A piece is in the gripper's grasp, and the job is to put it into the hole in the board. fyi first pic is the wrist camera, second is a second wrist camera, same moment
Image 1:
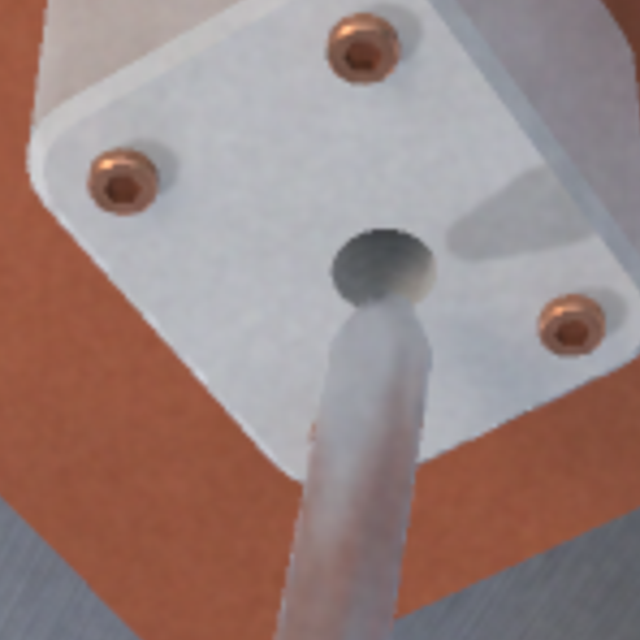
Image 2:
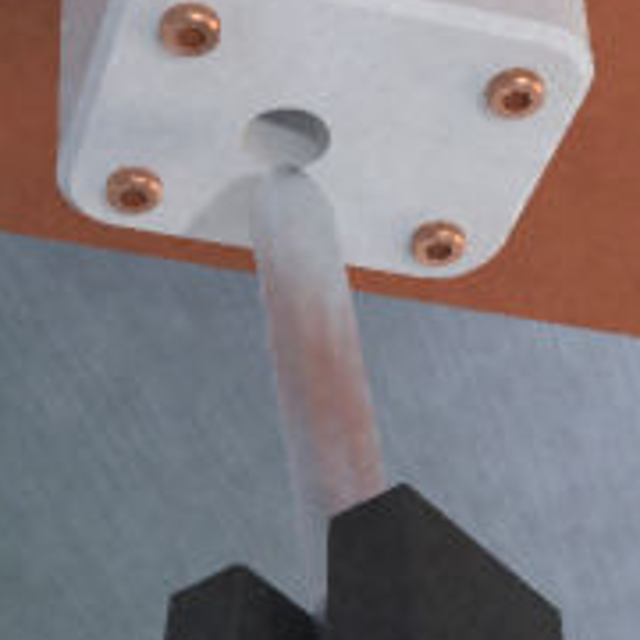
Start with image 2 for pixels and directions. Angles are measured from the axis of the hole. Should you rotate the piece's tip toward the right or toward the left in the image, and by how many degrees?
Toward the right, 5°
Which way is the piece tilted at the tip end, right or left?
Left
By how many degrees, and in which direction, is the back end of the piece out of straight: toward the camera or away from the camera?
4°, toward the camera
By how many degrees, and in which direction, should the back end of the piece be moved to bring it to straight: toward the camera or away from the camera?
4°, away from the camera
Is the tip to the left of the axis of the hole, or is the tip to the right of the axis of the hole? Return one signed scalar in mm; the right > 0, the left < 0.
-0.2
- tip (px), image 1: (387, 316)
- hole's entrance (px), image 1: (384, 271)
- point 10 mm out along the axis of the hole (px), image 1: (386, 379)
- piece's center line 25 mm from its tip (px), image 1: (337, 611)
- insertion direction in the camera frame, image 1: [0.00, -0.71, 0.70]
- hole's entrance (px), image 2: (286, 139)
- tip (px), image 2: (286, 184)
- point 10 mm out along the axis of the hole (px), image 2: (290, 247)
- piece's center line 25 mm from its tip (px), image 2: (334, 457)
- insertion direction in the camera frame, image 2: [-0.06, -0.83, 0.56]
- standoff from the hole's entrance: 4.2 mm
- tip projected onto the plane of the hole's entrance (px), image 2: (284, 139)
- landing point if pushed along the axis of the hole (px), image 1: (387, 272)
